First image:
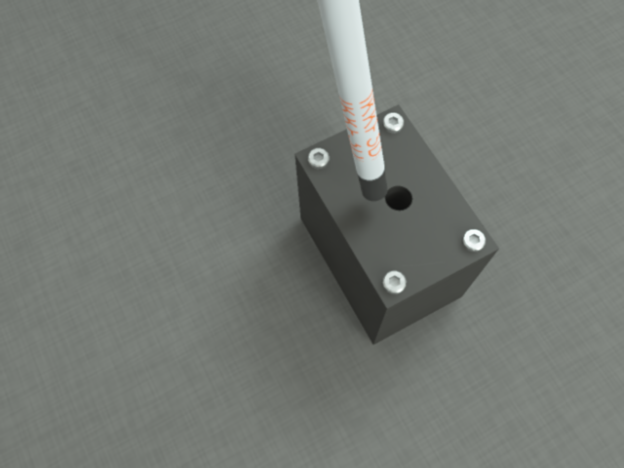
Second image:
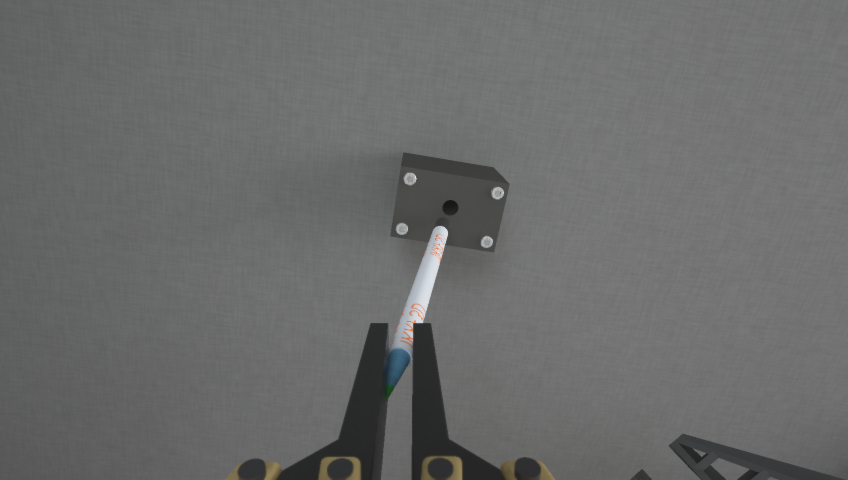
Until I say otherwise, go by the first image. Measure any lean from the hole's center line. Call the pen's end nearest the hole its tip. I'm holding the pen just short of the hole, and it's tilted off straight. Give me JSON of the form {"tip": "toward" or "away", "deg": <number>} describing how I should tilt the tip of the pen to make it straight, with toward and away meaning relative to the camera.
{"tip": "away", "deg": 2.5}

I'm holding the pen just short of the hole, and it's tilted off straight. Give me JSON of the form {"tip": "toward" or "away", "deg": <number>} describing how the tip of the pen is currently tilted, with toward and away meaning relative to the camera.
{"tip": "toward", "deg": 2.5}

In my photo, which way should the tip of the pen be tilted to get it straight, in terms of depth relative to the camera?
Away from the camera

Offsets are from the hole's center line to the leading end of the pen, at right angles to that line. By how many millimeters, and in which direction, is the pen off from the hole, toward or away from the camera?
3 mm toward the camera

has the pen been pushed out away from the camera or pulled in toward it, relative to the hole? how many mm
pulled in toward the camera, 3 mm

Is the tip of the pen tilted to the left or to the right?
The tip is tilted to the right.

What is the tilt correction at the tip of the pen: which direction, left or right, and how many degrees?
Left, 10.8°

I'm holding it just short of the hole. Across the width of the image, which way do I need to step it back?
To the right.

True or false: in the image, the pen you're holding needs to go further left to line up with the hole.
False
